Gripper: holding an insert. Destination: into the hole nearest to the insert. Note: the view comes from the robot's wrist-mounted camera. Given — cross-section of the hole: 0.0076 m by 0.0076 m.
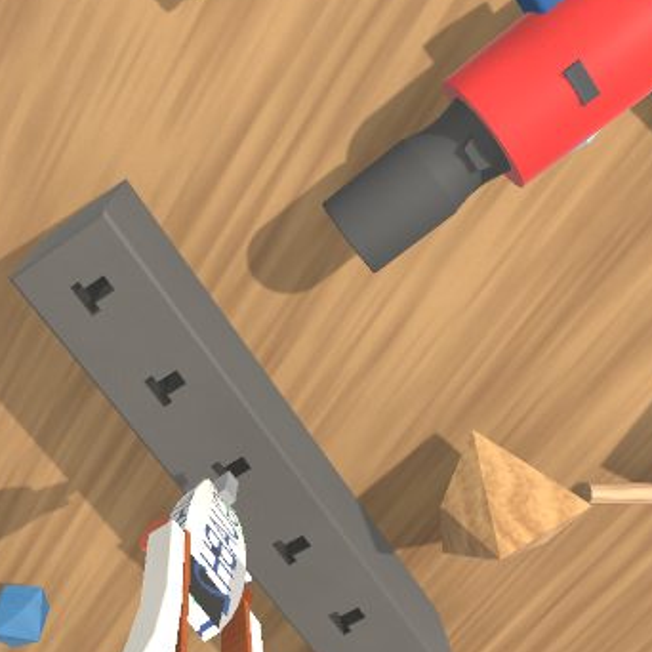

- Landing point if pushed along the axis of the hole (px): x=221, y=457
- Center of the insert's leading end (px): x=220, y=485
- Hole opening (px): x=233, y=470
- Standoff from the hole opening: 13 mm
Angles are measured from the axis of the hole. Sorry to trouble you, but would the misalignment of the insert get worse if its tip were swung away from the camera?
Yes
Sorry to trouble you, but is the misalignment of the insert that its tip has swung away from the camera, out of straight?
Yes
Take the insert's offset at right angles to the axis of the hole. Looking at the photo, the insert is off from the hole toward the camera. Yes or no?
Yes
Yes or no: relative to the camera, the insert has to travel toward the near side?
No
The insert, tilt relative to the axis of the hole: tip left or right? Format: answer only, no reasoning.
Right
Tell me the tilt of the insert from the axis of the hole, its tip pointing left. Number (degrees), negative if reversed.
-3
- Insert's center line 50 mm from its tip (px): x=200, y=577
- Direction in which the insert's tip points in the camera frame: [0.08, -0.17, 0.98]
